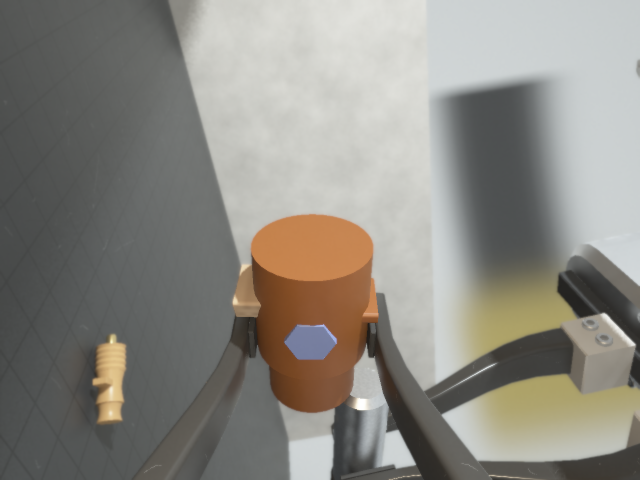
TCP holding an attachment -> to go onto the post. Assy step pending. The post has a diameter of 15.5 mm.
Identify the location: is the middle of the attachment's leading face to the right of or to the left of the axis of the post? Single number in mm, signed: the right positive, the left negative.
-13.8
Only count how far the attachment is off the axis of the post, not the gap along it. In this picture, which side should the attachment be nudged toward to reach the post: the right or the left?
It should be nudged toward the right.
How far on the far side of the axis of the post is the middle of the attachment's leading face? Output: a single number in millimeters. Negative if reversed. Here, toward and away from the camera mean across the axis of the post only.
-8.0
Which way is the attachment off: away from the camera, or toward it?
toward
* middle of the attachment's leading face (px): [311, 379]
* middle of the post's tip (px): [363, 383]
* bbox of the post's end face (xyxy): [342, 368, 383, 399]
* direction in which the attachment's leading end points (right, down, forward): [-0.01, 0.84, 0.54]
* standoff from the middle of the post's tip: 8.7 mm
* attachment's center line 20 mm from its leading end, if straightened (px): [312, 320]
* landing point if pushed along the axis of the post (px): [311, 402]
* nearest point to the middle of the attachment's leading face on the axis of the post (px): [364, 360]
